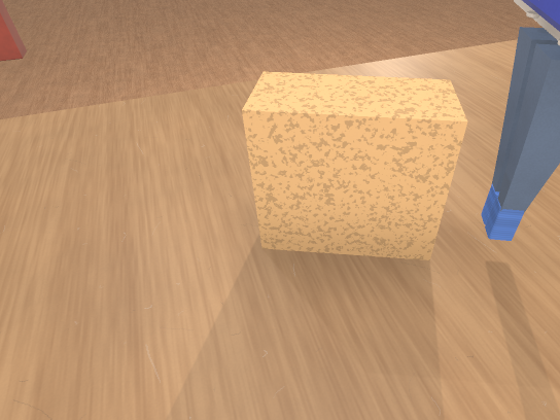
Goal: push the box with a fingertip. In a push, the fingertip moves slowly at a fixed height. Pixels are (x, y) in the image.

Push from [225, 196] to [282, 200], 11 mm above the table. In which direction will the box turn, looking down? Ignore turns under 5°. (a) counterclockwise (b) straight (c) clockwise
b
